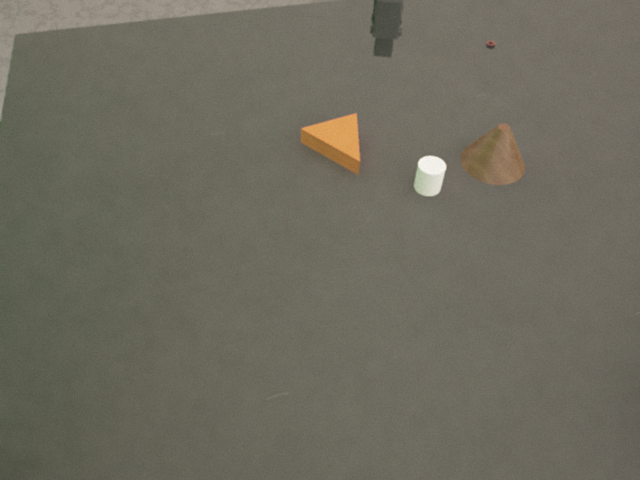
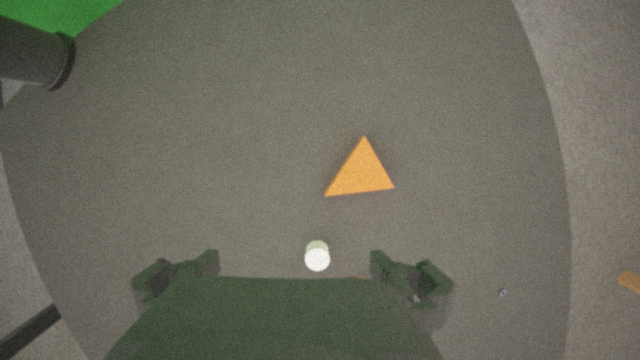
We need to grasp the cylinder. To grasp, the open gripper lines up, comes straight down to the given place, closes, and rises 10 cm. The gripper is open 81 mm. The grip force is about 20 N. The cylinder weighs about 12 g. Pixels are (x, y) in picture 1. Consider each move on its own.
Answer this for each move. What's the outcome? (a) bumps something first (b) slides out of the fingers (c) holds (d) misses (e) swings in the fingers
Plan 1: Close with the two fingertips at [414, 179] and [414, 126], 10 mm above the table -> a
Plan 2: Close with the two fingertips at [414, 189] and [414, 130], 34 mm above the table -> d
